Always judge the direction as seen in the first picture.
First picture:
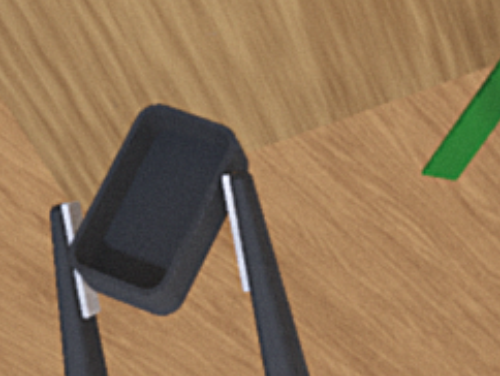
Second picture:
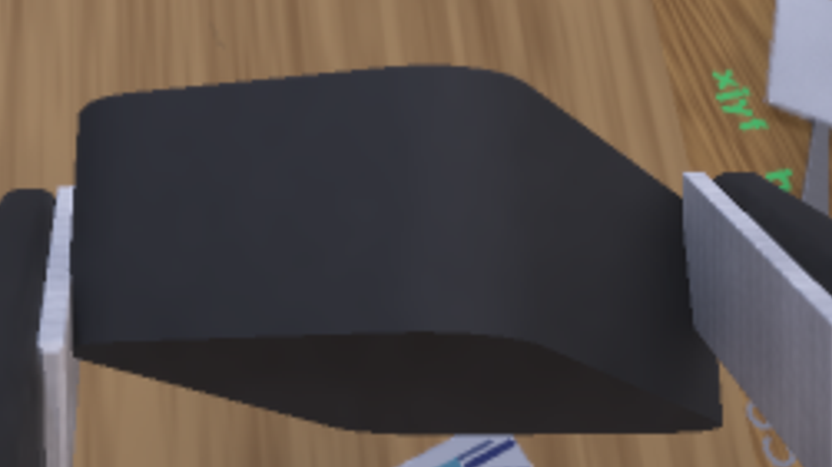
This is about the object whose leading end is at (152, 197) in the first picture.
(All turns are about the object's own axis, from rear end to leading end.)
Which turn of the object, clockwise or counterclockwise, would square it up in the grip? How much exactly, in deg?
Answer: Counterclockwise, 28.9°

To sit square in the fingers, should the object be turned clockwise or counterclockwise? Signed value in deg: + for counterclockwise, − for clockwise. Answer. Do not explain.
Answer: 28.9
